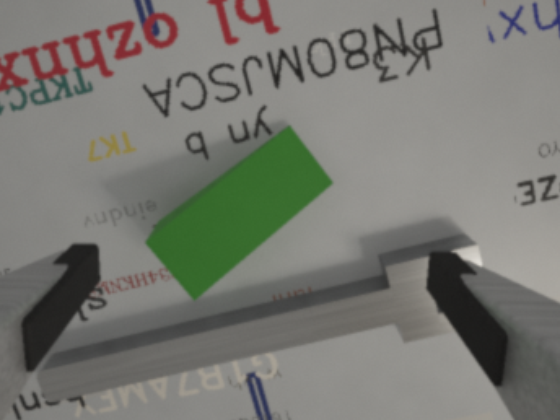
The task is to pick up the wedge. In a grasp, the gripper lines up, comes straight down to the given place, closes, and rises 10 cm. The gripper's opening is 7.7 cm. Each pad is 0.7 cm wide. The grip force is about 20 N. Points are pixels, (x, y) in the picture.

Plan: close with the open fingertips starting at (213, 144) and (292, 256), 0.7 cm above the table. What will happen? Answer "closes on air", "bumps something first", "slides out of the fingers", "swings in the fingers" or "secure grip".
secure grip
